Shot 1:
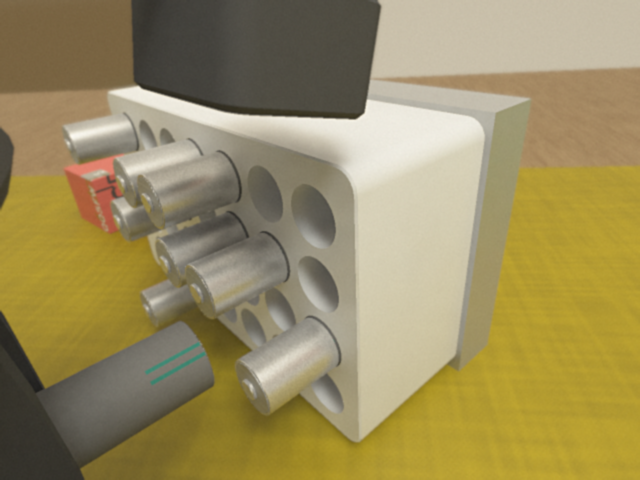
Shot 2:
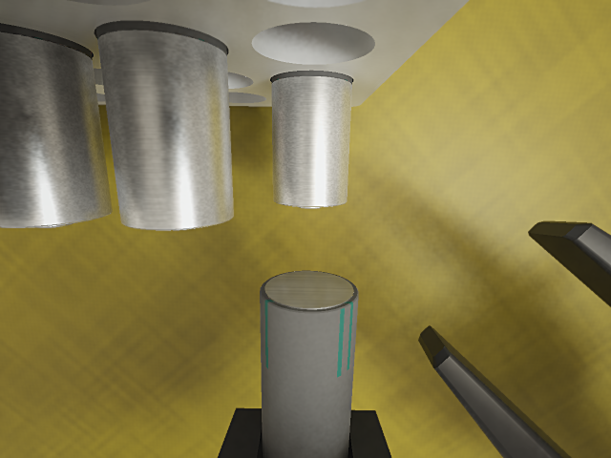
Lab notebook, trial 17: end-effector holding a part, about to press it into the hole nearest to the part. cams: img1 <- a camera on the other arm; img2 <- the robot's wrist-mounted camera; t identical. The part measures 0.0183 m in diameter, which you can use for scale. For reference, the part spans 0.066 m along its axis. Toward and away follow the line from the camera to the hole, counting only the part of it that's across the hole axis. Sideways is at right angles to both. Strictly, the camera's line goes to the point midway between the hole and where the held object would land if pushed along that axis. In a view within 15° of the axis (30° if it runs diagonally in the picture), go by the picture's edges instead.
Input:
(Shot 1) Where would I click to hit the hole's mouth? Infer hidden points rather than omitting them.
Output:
x=317, y=284

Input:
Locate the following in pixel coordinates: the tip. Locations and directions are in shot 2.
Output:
x=309, y=287

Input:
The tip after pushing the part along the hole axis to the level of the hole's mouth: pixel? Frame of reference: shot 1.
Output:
x=317, y=285

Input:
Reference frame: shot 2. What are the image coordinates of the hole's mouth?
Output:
x=313, y=47

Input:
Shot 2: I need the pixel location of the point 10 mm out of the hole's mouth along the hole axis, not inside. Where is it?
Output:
x=312, y=115

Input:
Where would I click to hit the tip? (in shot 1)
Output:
x=196, y=353

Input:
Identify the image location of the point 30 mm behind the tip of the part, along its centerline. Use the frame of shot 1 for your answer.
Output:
x=68, y=425

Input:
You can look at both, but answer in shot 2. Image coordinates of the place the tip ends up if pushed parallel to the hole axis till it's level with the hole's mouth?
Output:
x=313, y=47

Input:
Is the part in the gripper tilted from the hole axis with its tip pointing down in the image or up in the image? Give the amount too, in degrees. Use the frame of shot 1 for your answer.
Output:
0°

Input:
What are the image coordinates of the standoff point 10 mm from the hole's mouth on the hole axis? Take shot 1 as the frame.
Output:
x=291, y=299

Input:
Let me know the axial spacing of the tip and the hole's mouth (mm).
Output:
40.3 mm
